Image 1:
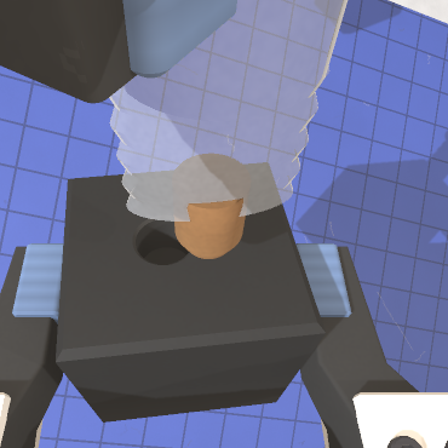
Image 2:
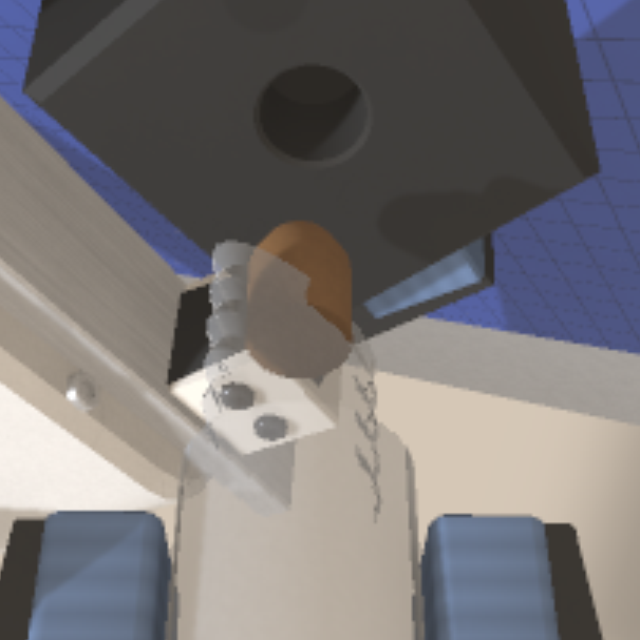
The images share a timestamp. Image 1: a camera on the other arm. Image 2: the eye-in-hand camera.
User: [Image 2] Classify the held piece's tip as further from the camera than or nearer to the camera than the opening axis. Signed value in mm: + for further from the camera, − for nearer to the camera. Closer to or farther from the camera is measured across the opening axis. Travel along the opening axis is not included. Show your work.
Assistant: Image 2: tip at [300, 250], opening at [313, 118]
Image 1: tip at [208, 240], opening at [164, 239]
Let g be the gap along the axis, d the offset away from image 2's camera, and s the offset to the right in image 2
s ≈ -1.2 mm
In image 2 it looks 11.4 mm out along the axis: 0.59 g + 0.81 d + 0.01 s = 11.4
In image 1 it looks -0.6 mm out along the axis: 0.62 g - 0.48 d + 0.63 s = -0.6
Solving: g = 7.1 mm, d = 8.9 mm
Final answer: 8.9
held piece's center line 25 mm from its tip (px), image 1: [217, 74]
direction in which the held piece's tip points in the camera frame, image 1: [0.02, 0.55, 0.84]
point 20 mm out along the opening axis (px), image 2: [313, 277]
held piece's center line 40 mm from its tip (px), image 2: [295, 618]
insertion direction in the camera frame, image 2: [-0.01, -0.87, 0.49]
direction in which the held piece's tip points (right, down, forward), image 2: [-0.01, -0.87, 0.50]
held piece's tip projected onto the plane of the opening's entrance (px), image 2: [300, 199]
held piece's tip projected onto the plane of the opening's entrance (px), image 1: [206, 267]
